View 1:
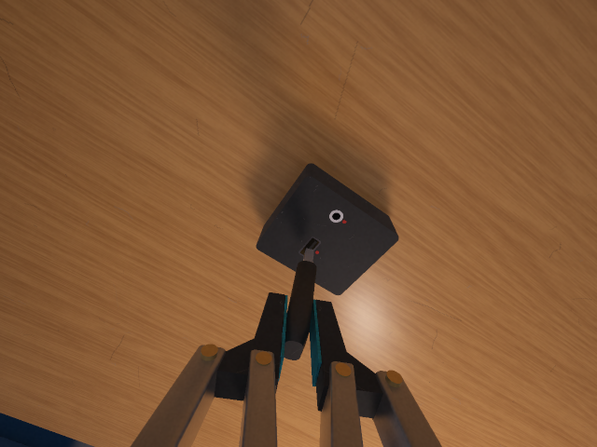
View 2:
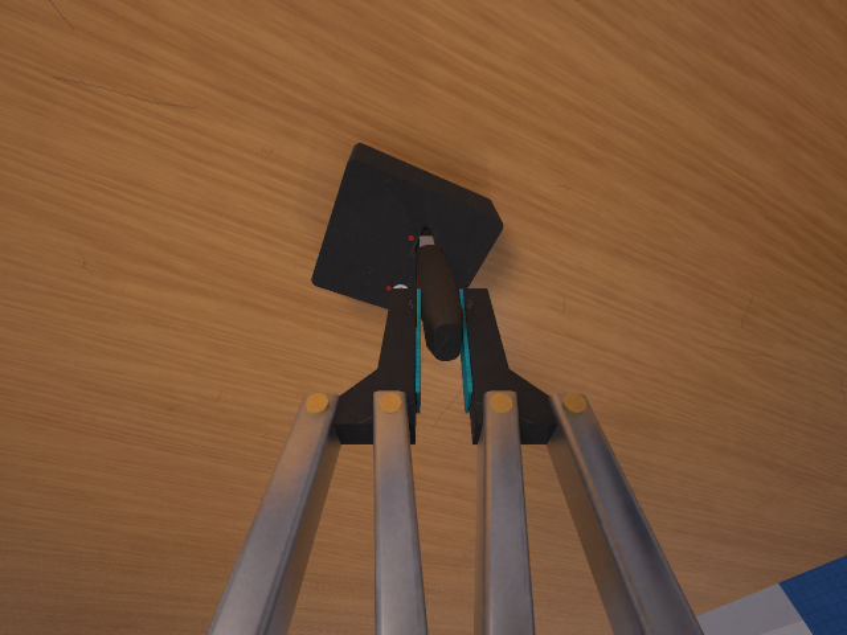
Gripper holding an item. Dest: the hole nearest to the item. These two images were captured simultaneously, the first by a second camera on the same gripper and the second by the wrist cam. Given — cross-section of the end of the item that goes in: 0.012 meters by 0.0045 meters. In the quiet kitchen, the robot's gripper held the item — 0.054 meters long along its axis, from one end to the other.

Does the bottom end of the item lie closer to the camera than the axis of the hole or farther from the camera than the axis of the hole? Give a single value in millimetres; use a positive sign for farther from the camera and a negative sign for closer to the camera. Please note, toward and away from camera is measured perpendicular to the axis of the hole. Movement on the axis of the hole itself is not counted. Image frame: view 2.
-0.7
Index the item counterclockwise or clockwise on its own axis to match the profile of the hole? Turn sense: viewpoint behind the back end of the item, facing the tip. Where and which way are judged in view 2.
Clockwise
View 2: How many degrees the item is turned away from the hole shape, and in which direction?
24° counterclockwise
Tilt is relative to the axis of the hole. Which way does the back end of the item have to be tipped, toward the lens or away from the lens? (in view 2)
Away from the lens
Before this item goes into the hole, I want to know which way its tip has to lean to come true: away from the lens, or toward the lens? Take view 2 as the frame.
Toward the lens
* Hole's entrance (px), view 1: (309, 247)
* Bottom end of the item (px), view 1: (308, 257)
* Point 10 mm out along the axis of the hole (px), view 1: (308, 258)
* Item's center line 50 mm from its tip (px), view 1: (294, 341)
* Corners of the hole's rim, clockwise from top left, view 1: (312, 237), (319, 242), (306, 256), (299, 252)
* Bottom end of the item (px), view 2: (426, 251)
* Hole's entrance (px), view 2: (424, 242)
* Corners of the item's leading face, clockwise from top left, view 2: (419, 236), (432, 235), (432, 266), (419, 267)
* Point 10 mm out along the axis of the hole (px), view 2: (425, 255)
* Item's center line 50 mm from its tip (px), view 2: (445, 334)
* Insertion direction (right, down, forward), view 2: [-0.05, -0.60, 0.80]
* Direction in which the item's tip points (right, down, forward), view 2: [-0.09, -0.55, 0.83]
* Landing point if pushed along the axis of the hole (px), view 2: (424, 240)
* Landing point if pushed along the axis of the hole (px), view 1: (308, 248)
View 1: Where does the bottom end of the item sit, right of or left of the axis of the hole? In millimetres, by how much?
Left, 0.4 mm
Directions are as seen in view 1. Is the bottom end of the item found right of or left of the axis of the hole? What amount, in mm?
Left, 0.4 mm
